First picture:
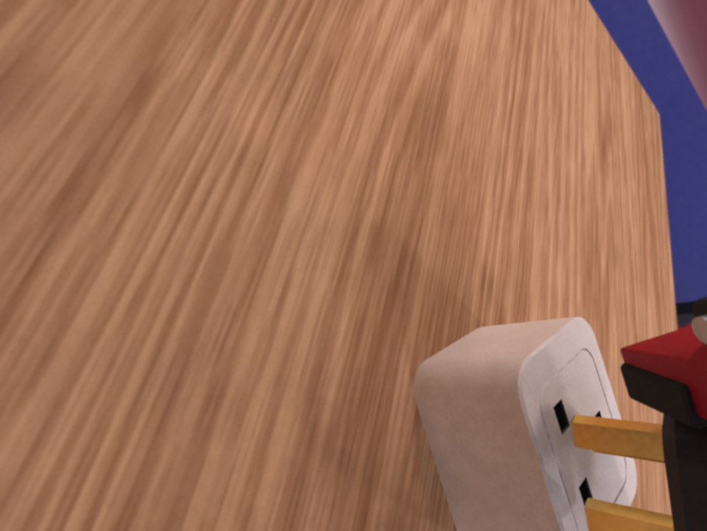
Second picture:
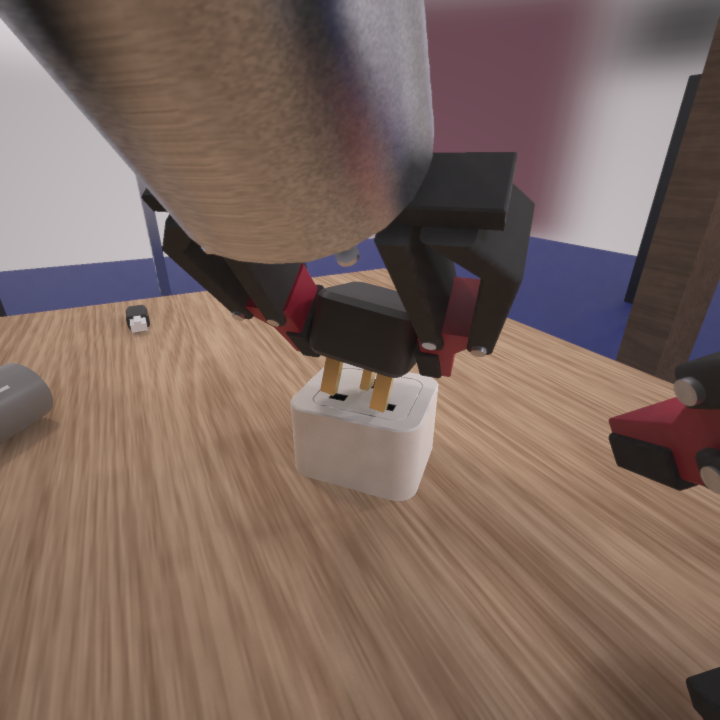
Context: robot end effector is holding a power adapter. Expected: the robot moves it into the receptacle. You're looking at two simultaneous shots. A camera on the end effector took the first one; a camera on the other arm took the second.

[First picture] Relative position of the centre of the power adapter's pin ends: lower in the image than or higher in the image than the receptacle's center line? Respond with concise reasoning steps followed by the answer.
Tip at (587, 451), receptacle at (587, 438)
Gap along the axis ≈ 3.3 mm
Pushed straight in, it lands at (574, 450)
Its miss has a component of 13.1 px down in the image
Scale that way ≈ 3.94 px/mm
Offset = 13.1 / 3.94 = 3.3 mm
Final answer: lower
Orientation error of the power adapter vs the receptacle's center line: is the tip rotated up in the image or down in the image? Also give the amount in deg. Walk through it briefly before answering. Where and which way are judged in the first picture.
Tip at (587, 451)
20 mm back along its center line: (683, 466)
If it were straight, that would be at (678, 462)
The difference has a component of 3.8 px down in the image
At about 4.8 px/mm, that's 3.8 / 4.8 = 0.8 mm
Its tail end leans asin(0.8 / 20) = 2° that way, so its tip points up in the image
Final answer: 2° up
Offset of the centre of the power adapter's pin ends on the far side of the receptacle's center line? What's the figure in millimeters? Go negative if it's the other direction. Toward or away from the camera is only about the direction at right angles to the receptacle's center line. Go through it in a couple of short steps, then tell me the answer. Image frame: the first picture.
The first picture: tip at (587, 451), receptacle at (587, 438)
The second picture: tip at (360, 393), receptacle at (369, 391)
Let g be the gap along the axis, d the offset away from the first picture's camera, and s the offset downward in the first picture
s ≈ 3.3 mm
In the first picture it looks -0.2 mm out along the axis: 0.91 g + 0.41 d - 0.01 s = -0.2
In the second picture it looks -3.8 mm across the axis (right is positive): 0.76 d + 0.65 s = -3.8
Solving: g = 3.3 mm, d = -7.8 mm
Final answer: -7.8
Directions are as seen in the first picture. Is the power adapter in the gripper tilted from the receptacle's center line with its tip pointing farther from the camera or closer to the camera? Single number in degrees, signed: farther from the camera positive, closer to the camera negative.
-12
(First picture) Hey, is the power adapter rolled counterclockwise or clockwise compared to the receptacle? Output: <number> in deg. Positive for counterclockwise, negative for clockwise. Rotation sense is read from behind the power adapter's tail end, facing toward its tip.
0
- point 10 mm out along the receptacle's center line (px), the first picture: (626, 442)
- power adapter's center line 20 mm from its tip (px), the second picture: (370, 349)
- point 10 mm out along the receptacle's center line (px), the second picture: (369, 371)
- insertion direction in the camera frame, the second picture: [0.00, 0.90, 0.43]
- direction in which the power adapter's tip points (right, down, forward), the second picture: [-0.20, 0.92, 0.33]
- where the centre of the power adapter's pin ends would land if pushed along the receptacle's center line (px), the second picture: (360, 399)
